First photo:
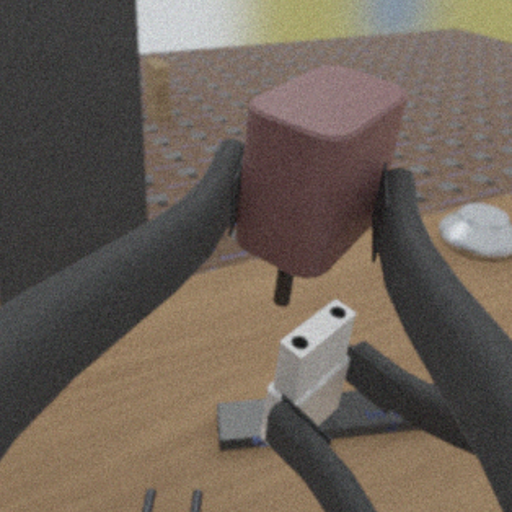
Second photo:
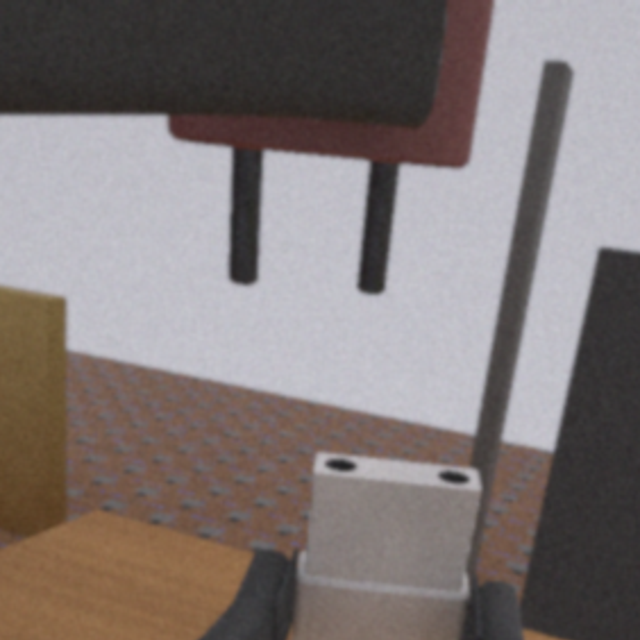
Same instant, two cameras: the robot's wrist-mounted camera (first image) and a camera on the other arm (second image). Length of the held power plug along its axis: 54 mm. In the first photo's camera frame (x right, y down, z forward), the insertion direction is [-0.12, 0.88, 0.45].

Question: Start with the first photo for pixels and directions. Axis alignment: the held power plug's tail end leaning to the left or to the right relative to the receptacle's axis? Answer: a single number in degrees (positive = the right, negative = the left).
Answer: 0

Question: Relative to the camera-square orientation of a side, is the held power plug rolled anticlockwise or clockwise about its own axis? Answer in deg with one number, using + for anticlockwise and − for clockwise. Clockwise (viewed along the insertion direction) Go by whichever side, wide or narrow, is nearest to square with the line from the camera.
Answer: -25

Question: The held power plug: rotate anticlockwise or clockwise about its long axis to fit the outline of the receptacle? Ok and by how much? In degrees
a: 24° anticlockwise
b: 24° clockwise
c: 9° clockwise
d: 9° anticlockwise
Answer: c

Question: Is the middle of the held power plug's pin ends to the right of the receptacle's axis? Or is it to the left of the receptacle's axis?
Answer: left

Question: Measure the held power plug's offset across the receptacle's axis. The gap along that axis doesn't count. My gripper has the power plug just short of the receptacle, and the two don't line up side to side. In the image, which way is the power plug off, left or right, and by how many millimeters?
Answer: Left, 7.7 mm

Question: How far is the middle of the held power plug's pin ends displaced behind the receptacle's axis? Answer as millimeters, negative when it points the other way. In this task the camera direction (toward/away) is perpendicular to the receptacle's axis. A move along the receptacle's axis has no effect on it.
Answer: -15.4

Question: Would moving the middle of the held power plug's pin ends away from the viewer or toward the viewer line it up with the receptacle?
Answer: away

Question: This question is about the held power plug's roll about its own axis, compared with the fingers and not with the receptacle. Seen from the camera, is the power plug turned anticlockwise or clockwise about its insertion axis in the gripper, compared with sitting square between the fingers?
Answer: Clockwise
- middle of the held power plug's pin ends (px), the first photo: (300, 282)
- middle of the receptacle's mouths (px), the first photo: (319, 326)
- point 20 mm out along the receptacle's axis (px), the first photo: (329, 276)
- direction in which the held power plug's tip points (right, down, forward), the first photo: [-0.12, 0.88, 0.45]
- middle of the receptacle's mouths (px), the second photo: (397, 471)
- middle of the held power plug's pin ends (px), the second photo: (307, 287)
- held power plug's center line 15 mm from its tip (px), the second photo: (315, 177)
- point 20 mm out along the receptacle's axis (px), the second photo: (413, 353)
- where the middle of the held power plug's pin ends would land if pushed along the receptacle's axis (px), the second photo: (294, 464)
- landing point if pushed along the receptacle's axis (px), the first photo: (287, 359)
